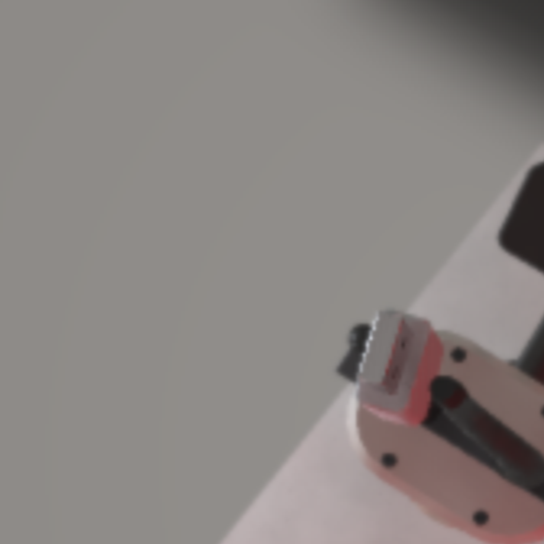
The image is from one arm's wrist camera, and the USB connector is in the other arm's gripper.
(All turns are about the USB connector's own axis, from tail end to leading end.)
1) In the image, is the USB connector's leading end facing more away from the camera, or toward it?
toward
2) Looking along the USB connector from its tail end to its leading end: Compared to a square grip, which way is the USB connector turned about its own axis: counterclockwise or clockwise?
clockwise
